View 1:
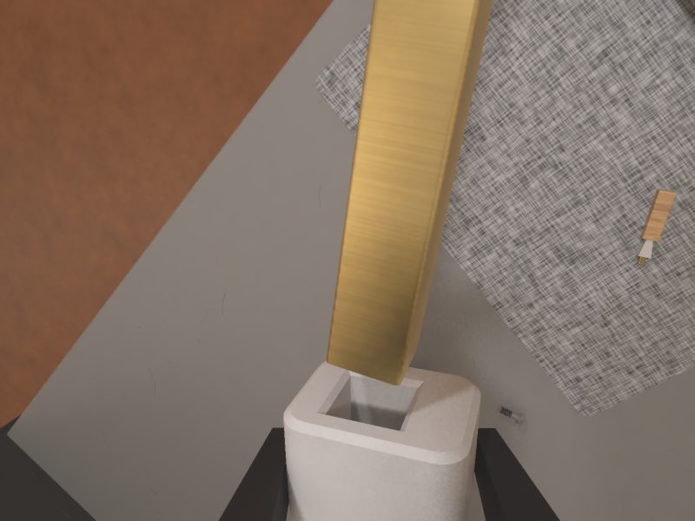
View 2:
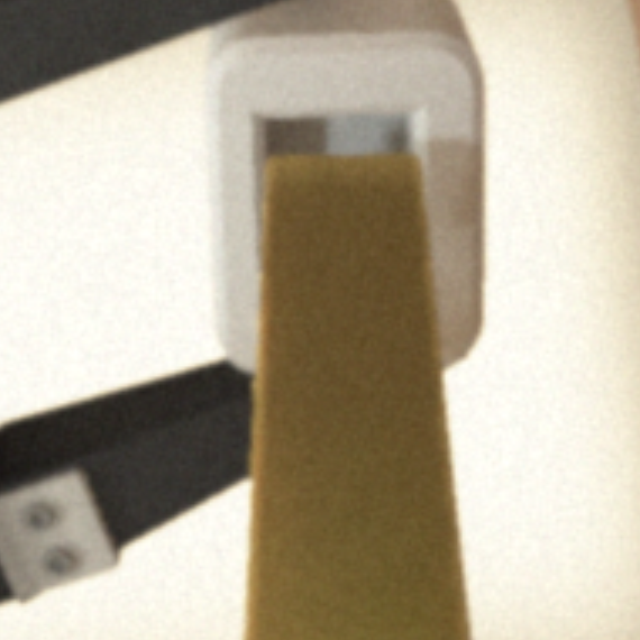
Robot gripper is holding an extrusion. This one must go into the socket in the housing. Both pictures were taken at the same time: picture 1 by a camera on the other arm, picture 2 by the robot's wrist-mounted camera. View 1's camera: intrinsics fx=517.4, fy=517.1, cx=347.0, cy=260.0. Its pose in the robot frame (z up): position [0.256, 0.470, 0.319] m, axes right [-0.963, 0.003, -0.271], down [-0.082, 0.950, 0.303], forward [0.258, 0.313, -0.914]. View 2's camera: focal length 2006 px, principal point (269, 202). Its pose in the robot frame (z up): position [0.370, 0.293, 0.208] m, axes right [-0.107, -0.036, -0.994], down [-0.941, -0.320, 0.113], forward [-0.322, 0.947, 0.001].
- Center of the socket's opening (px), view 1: (372, 396)
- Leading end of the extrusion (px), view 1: (373, 353)
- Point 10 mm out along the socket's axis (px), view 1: (373, 364)
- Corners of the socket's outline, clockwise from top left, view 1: (350, 370), (417, 383), (399, 426), (324, 410)
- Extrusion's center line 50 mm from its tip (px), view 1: (405, 171)
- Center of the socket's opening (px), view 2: (341, 190)
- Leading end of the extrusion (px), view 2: (344, 223)
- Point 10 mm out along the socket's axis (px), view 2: (344, 215)
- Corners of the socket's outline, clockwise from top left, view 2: (263, 121), (415, 116), (416, 258), (268, 263)
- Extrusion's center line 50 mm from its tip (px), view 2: (351, 446)
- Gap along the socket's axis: 13.3 mm
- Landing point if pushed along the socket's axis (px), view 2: (340, 190)
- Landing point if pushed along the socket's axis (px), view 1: (372, 396)

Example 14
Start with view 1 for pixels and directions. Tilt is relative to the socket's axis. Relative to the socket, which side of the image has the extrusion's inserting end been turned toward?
Left

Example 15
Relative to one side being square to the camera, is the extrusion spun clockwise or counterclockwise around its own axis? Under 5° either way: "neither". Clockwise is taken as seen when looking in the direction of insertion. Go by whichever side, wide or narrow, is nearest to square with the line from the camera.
Clockwise

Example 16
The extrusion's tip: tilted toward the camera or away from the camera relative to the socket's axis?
Away

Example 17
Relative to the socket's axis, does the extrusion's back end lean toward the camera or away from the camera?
Toward

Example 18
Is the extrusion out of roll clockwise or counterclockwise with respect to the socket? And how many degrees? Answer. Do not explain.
0.0°
